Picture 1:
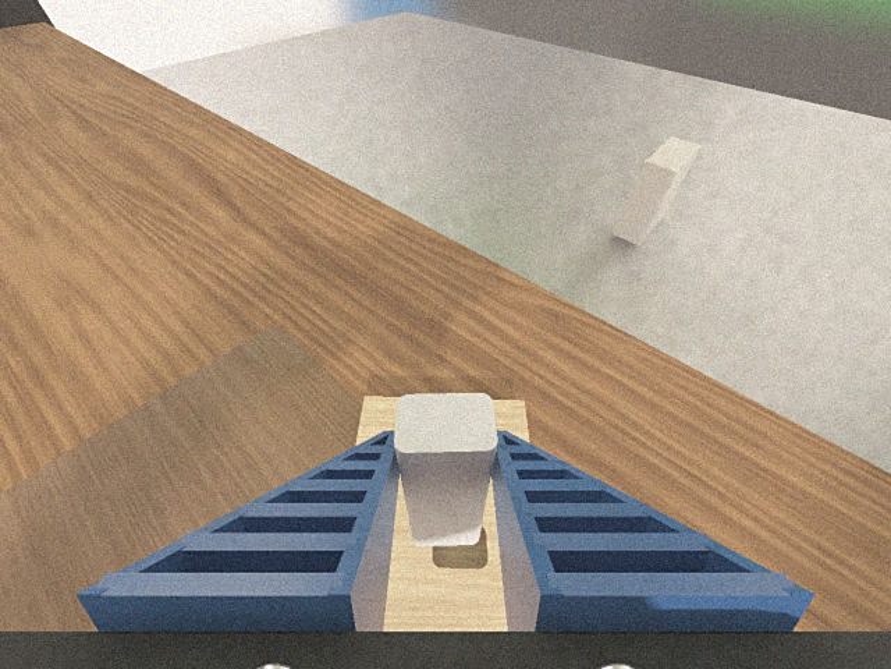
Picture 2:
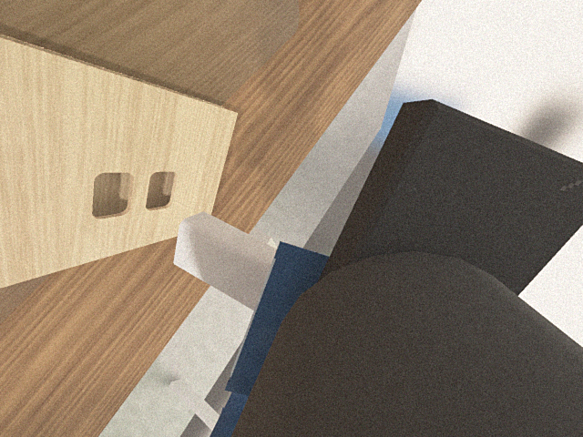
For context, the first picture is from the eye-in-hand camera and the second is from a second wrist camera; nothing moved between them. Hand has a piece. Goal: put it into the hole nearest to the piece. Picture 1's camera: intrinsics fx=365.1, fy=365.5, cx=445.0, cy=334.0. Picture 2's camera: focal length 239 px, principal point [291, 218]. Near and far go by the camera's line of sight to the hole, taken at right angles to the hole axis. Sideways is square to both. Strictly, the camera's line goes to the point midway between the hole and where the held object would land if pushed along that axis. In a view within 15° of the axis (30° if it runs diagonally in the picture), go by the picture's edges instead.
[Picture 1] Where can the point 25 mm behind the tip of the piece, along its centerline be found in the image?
[445, 485]

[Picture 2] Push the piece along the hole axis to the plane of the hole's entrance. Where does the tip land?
[111, 182]

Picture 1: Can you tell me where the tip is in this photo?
[445, 520]

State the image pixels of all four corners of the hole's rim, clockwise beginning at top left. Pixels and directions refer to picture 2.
[94, 172], [134, 172], [129, 214], [91, 220]

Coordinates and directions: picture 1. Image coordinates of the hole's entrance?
[459, 545]

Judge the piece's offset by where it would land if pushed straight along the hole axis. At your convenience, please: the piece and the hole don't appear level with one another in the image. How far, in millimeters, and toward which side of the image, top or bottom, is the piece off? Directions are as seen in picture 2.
Toward the top, 4.1 mm

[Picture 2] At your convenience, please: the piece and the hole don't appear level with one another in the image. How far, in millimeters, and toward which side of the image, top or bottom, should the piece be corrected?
Toward the bottom, 4.1 mm

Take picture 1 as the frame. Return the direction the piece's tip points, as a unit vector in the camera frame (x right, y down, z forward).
[0.00, 0.72, 0.69]

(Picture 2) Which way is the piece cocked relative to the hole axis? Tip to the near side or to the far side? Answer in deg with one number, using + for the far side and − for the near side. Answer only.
-5

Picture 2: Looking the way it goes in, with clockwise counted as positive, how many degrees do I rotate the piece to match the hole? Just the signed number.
+3

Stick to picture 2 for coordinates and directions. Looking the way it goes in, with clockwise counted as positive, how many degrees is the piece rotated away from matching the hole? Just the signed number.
-3

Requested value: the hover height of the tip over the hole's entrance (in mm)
50.7

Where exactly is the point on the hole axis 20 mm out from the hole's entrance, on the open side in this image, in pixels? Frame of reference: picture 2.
[141, 215]

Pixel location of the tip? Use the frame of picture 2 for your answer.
[190, 237]

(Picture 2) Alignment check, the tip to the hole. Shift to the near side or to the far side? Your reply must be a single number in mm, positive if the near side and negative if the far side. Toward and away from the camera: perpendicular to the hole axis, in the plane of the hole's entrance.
-5.7

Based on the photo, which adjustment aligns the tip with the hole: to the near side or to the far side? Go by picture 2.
far side

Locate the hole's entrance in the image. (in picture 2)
[113, 195]

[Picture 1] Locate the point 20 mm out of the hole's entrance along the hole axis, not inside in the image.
[462, 535]

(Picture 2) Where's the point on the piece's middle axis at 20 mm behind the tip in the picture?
[233, 261]

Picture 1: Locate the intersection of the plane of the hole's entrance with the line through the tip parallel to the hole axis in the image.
[443, 549]

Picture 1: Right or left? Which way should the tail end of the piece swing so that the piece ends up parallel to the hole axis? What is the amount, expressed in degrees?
1° right
